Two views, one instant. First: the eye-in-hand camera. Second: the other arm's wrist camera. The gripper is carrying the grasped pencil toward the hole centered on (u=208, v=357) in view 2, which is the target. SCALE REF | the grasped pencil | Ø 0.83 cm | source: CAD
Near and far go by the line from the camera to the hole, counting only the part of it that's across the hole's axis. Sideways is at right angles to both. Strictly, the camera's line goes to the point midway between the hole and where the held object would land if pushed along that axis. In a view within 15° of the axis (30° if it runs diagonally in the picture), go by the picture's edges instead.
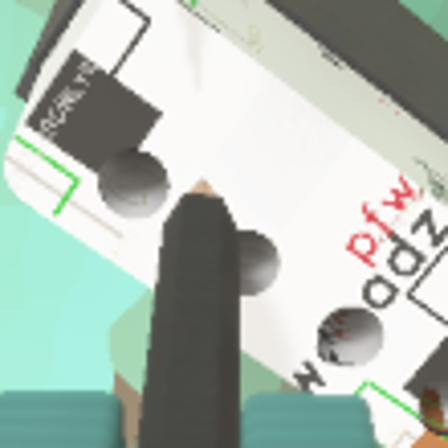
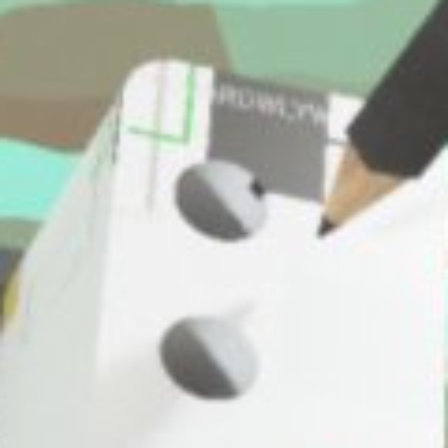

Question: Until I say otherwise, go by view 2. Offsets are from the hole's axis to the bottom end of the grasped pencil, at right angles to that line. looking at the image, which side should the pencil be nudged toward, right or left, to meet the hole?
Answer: left
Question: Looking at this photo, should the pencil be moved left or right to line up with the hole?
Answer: It should be moved left.
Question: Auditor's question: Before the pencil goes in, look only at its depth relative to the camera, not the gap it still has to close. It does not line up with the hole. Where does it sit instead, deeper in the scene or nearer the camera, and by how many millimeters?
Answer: Deeper in the scene, 13.1 mm
